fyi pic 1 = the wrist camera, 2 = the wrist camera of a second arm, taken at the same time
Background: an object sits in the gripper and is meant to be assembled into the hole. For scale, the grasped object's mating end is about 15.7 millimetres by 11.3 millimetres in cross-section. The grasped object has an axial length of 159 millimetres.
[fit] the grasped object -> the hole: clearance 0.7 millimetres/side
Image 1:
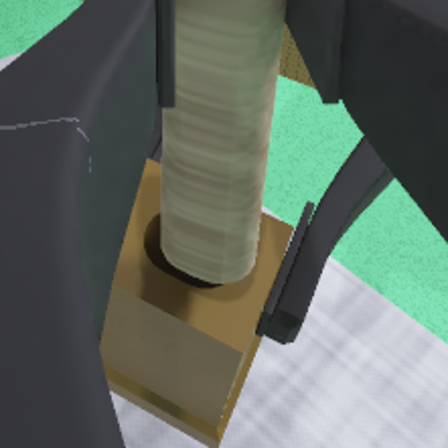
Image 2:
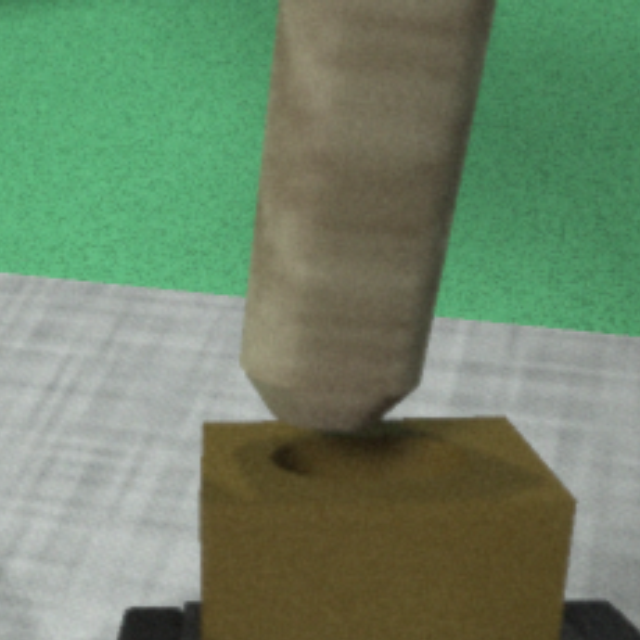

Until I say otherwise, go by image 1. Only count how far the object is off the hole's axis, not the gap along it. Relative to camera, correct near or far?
Far
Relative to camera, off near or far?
Near
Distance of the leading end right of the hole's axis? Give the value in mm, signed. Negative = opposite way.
3.1
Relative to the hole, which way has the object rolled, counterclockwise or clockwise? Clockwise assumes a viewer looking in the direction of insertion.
Counterclockwise
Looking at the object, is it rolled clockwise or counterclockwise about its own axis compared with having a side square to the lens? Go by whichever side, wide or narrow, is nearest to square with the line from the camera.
Clockwise
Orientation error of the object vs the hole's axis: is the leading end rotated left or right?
Right
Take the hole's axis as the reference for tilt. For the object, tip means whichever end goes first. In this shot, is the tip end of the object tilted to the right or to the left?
It's tilted to the right.
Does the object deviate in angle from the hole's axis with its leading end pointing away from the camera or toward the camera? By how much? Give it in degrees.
Toward, 7.0°
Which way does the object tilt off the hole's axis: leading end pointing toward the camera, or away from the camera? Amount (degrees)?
Toward, 7.0°
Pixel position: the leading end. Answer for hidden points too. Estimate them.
[207, 262]
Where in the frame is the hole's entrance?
[191, 247]
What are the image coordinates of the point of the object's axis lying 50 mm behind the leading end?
[221, 35]
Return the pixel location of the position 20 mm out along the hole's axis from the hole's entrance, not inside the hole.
[203, 185]
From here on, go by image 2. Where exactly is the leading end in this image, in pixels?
[322, 415]
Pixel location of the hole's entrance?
[368, 456]
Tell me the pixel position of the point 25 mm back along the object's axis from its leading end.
[371, 99]
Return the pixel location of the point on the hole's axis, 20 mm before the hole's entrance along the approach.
[379, 208]
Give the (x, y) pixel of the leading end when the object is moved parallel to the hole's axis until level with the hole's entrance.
[321, 448]
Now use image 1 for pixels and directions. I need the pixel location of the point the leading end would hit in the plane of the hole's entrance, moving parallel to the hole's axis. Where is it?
[205, 270]
